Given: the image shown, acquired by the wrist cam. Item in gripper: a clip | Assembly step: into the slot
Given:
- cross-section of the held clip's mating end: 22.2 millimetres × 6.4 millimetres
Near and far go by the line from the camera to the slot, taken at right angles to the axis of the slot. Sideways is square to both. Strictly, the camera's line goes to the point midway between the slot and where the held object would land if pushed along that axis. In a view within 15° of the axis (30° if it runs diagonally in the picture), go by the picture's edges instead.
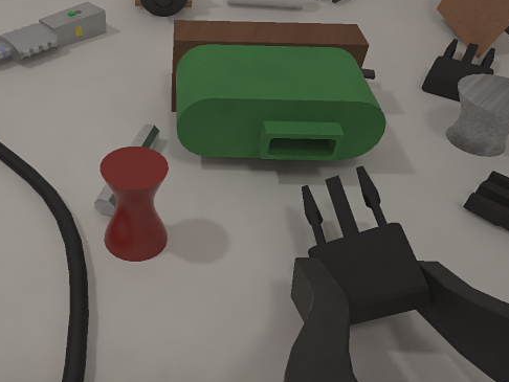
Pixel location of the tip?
(333, 183)

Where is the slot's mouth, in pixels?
(301, 147)

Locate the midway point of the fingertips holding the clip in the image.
(361, 277)

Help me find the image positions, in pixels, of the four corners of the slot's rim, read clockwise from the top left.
(270, 137), (337, 139), (331, 156), (267, 154)

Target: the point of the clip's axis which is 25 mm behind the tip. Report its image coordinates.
(353, 238)

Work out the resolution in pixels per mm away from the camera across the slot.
2.2

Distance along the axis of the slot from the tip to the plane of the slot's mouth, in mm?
19.0 mm

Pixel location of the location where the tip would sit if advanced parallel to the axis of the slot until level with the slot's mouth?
(321, 147)

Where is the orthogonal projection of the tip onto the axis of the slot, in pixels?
(312, 182)

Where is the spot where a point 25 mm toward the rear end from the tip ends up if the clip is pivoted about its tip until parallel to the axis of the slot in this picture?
(353, 238)

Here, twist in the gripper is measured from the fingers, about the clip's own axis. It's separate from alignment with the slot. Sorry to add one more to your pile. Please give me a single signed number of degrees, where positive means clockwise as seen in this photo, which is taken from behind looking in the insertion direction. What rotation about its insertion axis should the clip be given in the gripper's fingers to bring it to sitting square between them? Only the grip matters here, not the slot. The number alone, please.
29.1

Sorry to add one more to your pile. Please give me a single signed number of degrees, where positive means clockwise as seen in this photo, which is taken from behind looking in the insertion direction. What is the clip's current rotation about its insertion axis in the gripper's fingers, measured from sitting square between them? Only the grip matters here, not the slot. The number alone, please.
-29.1

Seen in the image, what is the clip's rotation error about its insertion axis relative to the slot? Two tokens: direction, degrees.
anticlockwise 29.1

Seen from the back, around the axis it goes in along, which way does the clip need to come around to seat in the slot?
Clockwise

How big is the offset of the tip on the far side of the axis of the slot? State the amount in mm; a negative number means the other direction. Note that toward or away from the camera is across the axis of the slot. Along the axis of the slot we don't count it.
3.1

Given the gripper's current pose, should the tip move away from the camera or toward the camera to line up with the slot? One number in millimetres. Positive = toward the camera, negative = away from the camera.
3.1

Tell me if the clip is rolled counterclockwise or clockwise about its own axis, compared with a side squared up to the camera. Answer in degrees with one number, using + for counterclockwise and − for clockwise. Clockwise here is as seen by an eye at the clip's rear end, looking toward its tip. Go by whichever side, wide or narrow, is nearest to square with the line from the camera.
1.3
